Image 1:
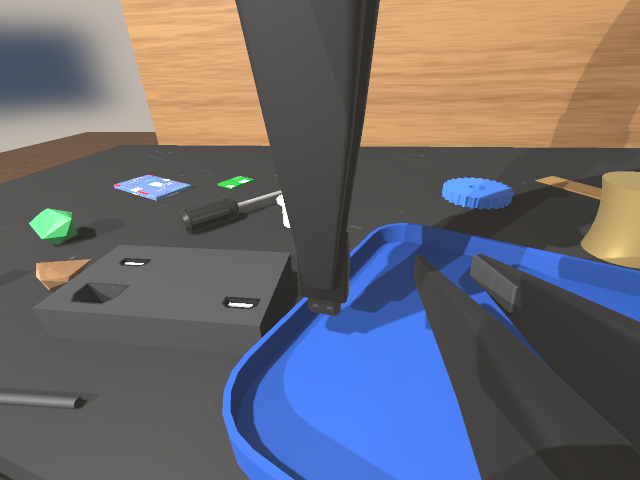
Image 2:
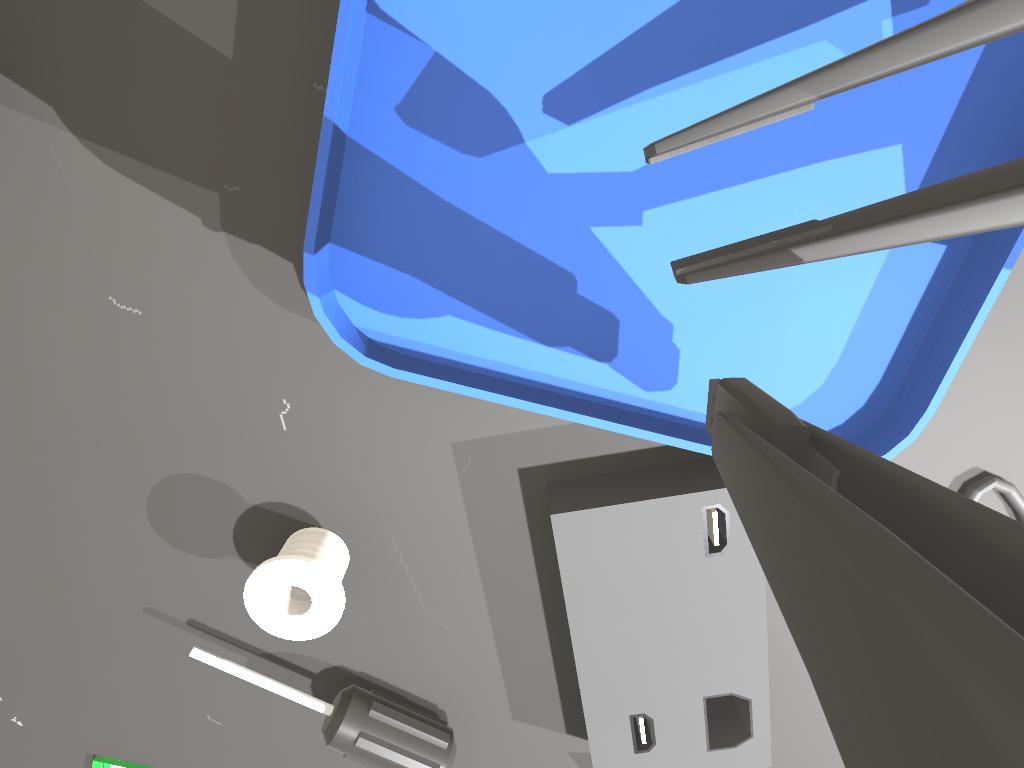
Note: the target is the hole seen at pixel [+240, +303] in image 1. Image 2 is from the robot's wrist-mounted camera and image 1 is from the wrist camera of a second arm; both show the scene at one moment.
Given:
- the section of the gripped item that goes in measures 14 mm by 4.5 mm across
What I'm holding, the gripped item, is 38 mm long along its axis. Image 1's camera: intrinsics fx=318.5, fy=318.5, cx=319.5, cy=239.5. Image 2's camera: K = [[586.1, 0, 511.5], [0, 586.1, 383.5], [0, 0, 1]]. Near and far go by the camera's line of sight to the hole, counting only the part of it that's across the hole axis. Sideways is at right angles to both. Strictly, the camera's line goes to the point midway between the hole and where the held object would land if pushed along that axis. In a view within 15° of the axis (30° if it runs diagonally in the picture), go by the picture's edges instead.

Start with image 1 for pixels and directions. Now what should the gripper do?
Twist the gripped item 8 degrees anticlockwise, as seen from its rear end. Shift the gripped item 36.0 mm to the left and 13.5 mm further from the camera. Then guide it straight in.
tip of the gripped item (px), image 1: (324,310)
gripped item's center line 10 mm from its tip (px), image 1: (323,292)
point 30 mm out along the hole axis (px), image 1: (229,245)
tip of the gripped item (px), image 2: (715,404)
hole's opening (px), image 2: (716,530)
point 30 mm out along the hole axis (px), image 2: (761,603)
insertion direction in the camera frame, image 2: [-0.01, -0.33, 0.94]
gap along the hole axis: 0.3 mm
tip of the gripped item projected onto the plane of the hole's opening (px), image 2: (715,403)
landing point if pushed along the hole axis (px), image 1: (324,311)

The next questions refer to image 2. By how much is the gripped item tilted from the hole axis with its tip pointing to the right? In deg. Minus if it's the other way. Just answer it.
-2
